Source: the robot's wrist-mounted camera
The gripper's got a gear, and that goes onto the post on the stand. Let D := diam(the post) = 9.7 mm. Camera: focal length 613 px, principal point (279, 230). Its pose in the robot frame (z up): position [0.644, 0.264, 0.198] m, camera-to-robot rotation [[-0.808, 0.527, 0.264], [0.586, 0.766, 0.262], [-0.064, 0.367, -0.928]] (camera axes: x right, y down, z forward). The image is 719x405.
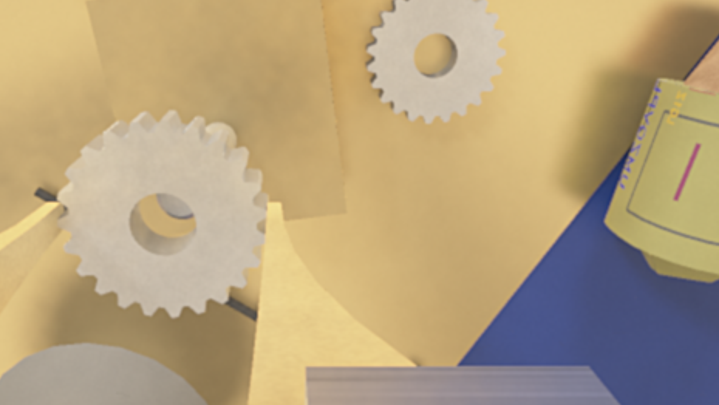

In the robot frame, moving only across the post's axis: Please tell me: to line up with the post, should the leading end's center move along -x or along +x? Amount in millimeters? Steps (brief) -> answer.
Move right ≈ 1.3 mm, along [-0.81, 0.59, 0.00]
Move toward the bottom of the picture ≈ -1.3 mm, along [0.59, 0.81, 0.00]
x: 1.3 × -0.81 + -1.3 × 0.59 = -1.8 mm
Final answer: 1.8 mm -x
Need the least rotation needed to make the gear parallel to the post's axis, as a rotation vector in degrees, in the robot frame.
[2, 3, 0]
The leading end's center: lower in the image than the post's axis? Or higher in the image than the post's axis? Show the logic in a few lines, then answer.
Leading end at (170, 208), post at (179, 198)
Gap along the axis ≈ 2.4 mm
Pushed straight on, it lands at (173, 204)
Its miss has a component of 6.5 px toward the bottom of the picture
Scale that way ≈ 4.87 px/mm
Offset = 6.5 / 4.87 = 1.3 mm
Final answer: lower
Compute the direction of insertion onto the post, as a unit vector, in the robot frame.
[0.00, 0.00, -1.00]
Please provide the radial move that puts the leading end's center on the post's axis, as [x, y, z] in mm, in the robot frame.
[-1.8, -0.3, 0.0]
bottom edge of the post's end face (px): (180, 216)
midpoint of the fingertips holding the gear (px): (166, 212)
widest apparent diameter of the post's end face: 39 px
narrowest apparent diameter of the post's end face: 35 px
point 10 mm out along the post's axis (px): (167, 215)
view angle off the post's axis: 23°
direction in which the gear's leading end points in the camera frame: [0.00, -0.37, 0.93]
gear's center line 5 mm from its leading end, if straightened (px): (164, 217)
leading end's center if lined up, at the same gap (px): (176, 202)
